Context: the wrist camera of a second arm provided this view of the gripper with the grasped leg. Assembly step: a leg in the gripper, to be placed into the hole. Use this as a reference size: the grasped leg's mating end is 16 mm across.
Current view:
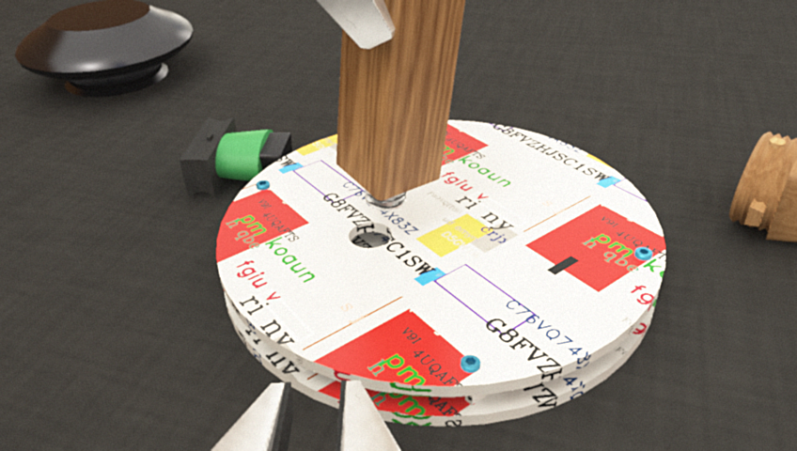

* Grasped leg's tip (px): [385, 199]
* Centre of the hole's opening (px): [370, 234]
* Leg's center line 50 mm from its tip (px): [396, 77]
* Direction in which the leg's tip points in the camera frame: [-0.08, 0.79, 0.61]
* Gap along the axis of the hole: 12.3 mm
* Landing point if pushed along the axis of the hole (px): [386, 226]
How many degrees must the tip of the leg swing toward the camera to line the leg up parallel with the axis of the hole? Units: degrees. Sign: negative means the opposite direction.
3
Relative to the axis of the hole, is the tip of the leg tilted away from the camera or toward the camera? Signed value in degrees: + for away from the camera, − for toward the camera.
3
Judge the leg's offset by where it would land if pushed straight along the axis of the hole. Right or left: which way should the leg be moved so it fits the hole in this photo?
left
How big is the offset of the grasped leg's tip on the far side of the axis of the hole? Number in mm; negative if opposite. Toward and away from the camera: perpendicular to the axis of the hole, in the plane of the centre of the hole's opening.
5.2
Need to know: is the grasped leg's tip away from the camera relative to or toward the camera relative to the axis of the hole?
Away
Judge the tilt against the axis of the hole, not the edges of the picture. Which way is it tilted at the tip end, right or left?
left
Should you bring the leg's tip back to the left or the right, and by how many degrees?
The right, 6°
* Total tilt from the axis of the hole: 7 degrees
